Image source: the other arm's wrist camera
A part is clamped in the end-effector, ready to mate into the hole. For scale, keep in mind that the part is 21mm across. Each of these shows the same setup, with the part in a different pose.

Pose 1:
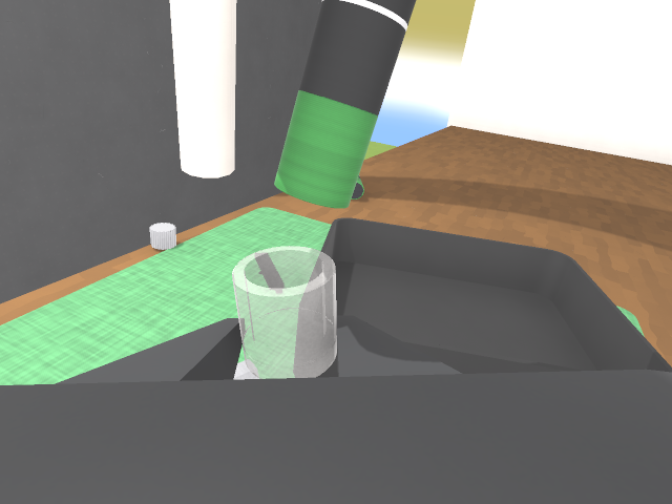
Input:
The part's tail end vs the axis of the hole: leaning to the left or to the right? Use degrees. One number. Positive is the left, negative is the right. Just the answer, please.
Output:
-19
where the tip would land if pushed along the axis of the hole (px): (314, 254)

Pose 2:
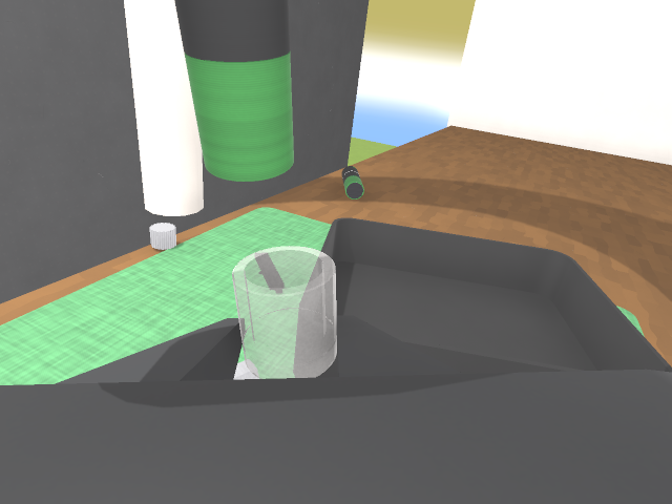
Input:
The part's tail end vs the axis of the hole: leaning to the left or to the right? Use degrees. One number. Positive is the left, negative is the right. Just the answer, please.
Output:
-1
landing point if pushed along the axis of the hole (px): (262, 270)
